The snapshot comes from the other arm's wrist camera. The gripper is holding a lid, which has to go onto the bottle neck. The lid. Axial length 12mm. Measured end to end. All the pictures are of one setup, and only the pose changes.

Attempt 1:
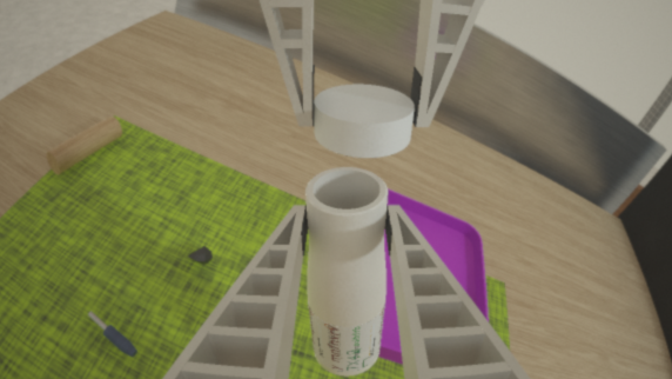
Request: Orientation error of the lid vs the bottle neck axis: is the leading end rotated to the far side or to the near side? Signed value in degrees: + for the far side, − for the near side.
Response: 0

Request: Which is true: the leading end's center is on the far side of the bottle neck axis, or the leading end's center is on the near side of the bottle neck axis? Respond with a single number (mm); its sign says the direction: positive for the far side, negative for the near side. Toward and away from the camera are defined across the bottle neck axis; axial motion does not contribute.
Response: 4

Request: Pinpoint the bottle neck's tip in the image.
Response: (346,188)

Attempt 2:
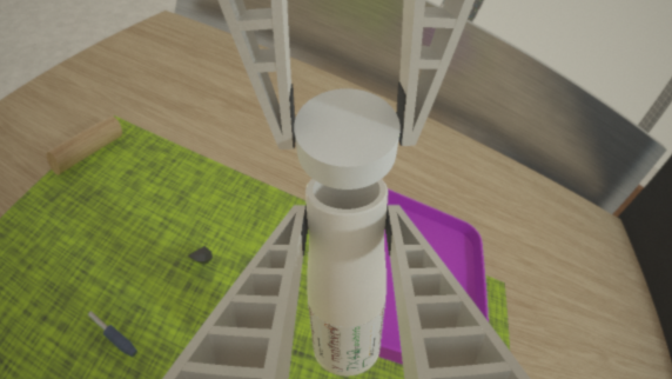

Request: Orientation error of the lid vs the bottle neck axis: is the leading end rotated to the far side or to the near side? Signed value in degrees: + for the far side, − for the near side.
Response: 21

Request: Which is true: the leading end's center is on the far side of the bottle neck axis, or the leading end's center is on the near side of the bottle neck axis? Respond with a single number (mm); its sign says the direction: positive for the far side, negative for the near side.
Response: -2

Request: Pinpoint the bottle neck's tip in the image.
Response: (346,188)

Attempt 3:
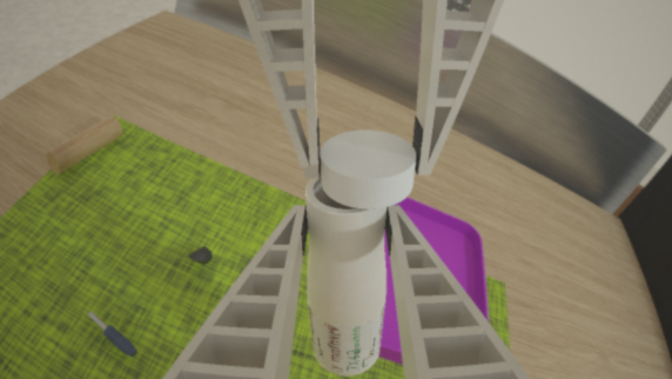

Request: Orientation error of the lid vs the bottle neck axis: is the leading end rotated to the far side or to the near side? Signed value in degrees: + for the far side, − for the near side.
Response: 0

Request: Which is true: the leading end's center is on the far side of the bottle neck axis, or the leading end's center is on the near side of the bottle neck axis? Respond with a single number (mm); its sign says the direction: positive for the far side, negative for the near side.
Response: 1

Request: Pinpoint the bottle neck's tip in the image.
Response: (346,188)

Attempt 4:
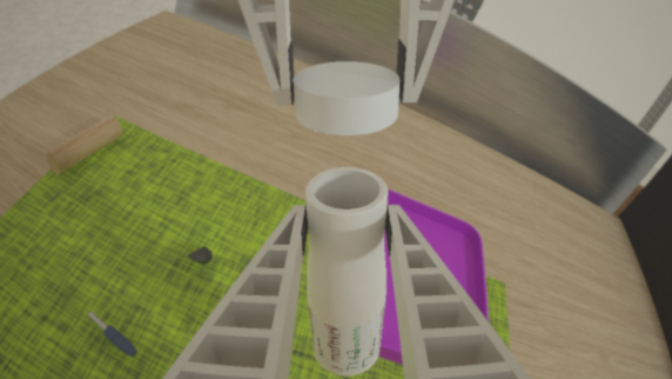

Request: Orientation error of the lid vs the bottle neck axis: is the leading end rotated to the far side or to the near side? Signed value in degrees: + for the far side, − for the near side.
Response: 0

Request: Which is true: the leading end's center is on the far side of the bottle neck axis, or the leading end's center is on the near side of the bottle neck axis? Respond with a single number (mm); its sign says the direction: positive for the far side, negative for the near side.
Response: 0

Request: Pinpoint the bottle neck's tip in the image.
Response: (346,188)

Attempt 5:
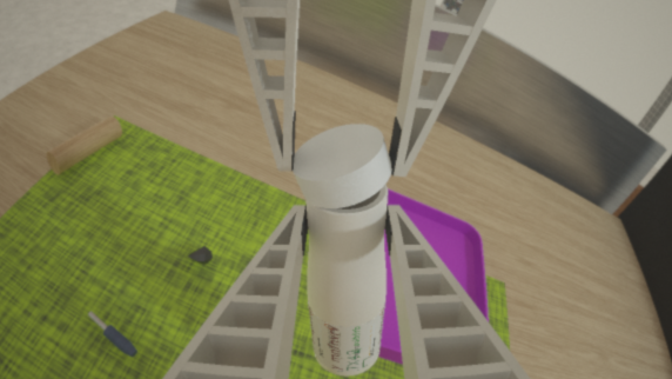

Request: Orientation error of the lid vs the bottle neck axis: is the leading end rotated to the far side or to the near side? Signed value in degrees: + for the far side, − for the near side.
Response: 1

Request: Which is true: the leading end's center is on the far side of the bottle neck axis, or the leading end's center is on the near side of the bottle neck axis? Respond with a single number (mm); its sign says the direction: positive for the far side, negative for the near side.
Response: 0

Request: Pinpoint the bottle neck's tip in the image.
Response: (346,188)

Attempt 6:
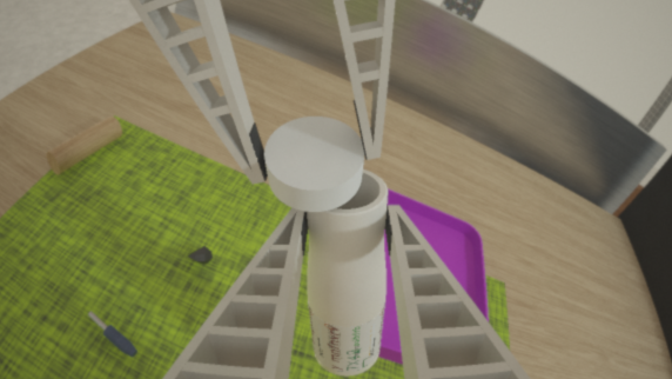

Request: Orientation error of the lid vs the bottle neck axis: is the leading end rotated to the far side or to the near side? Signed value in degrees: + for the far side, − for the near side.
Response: 17

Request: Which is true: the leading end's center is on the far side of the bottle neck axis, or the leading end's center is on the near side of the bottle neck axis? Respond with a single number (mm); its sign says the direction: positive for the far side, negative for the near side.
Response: 0

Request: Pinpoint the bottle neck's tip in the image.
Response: (346,188)

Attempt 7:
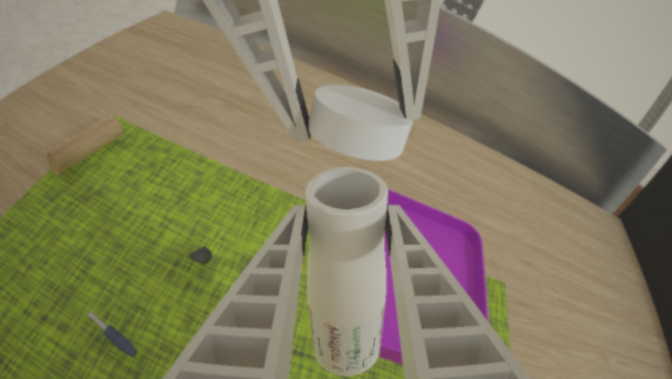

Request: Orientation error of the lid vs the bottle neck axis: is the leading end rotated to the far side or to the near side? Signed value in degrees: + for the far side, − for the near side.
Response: -4

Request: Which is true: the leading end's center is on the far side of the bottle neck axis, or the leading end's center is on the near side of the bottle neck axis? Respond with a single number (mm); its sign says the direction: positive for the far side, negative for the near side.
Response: 1

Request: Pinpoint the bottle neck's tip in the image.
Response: (346,188)

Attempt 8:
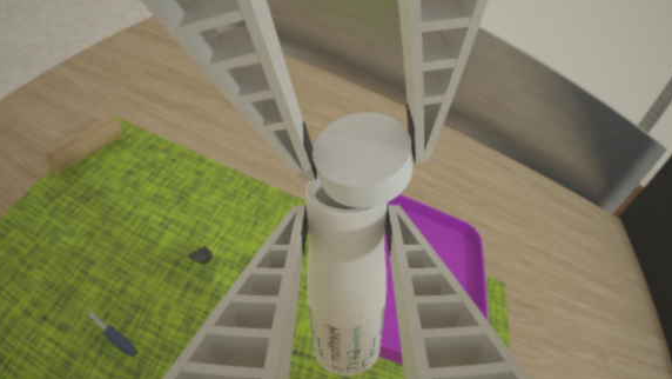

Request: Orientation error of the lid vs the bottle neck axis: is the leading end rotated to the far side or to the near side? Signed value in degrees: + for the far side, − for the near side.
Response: 18

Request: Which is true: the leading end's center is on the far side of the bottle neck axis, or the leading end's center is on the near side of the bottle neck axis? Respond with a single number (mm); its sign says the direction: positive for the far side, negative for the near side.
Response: 1

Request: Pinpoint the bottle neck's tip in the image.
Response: (346,188)
